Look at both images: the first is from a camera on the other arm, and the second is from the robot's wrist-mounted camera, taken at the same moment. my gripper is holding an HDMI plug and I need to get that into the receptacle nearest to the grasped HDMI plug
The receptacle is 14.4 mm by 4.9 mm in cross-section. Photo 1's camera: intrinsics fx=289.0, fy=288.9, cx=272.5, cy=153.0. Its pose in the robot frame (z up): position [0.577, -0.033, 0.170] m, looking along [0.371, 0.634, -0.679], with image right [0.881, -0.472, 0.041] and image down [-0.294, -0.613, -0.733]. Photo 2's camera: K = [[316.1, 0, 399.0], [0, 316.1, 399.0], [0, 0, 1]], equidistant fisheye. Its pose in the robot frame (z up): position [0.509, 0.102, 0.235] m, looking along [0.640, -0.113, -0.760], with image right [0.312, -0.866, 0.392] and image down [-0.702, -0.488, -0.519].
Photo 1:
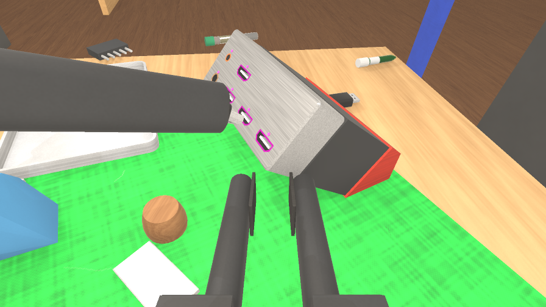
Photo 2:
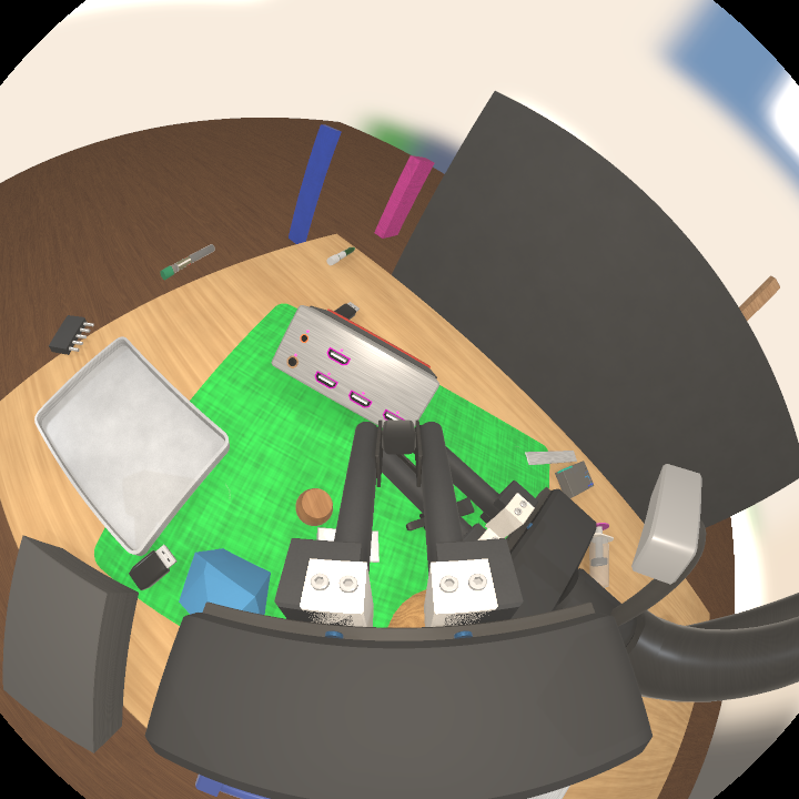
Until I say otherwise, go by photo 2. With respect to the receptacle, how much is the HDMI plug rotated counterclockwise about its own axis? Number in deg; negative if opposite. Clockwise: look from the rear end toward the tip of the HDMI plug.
30.0

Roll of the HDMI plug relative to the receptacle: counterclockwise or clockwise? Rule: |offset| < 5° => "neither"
counterclockwise

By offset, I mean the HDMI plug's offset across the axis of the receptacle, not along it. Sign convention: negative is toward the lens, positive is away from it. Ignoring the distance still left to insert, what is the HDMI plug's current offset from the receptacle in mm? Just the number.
-4

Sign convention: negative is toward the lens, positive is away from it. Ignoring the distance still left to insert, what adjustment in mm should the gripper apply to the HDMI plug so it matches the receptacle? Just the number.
4

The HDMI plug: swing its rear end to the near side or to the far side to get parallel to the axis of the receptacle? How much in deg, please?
0.9° to the near side

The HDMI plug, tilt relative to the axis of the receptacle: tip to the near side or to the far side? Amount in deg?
0.9° to the near side
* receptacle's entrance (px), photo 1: (263, 141)
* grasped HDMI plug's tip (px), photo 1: (234, 119)
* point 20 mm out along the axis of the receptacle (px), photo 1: (236, 131)
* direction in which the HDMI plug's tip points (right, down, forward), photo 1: [0.65, 0.22, 0.72]
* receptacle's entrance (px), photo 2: (393, 419)
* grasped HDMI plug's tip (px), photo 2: (398, 423)
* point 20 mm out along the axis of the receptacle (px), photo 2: (393, 428)
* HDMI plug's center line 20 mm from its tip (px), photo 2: (398, 435)
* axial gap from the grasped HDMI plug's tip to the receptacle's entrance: 26 mm
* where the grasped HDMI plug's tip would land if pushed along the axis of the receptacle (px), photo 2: (398, 412)
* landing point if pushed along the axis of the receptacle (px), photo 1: (269, 134)
